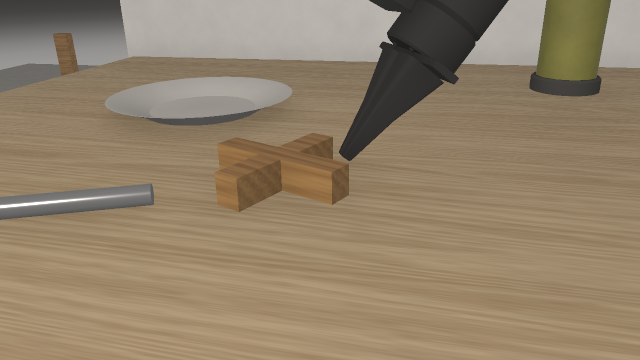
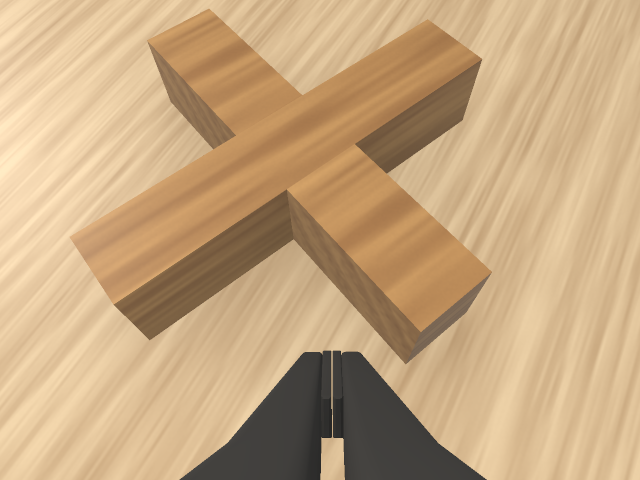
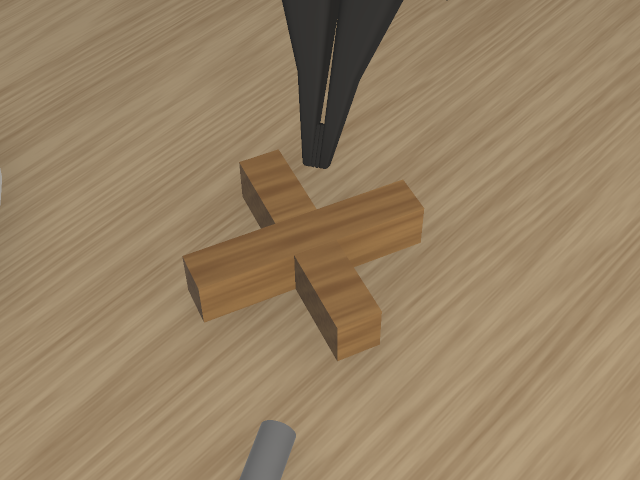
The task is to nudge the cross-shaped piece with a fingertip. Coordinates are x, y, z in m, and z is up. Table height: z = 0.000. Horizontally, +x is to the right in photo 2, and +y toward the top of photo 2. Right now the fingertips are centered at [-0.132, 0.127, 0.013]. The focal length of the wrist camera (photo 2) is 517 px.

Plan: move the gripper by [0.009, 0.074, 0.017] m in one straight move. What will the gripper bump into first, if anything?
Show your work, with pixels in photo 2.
Path of the gripper's tip: [331, 367] to [360, 79]
Height above the table: 0.013 m to 0.030 m
After 0.016 m, a finger hits the cross-shaped piece at [366, 284].
Answer: The cross-shaped piece

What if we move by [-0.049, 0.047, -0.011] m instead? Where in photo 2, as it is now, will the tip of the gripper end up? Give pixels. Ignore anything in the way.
[166, 220]
